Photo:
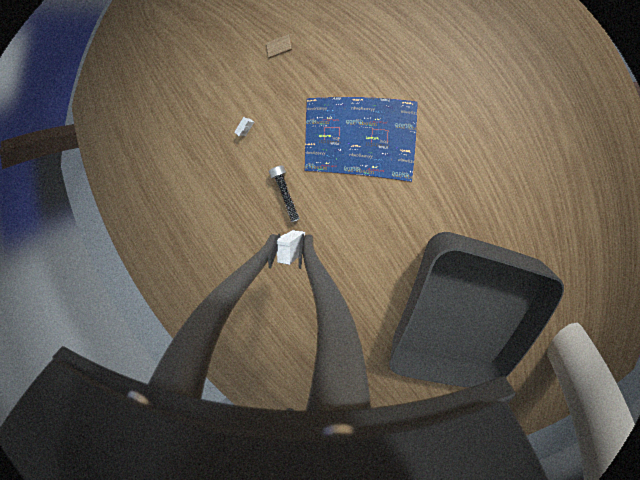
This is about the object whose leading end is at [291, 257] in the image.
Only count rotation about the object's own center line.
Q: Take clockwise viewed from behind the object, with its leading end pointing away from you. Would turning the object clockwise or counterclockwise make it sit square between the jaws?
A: counterclockwise

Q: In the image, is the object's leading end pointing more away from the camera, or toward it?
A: away

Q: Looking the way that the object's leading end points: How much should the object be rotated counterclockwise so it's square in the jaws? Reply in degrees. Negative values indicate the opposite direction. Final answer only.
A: +21
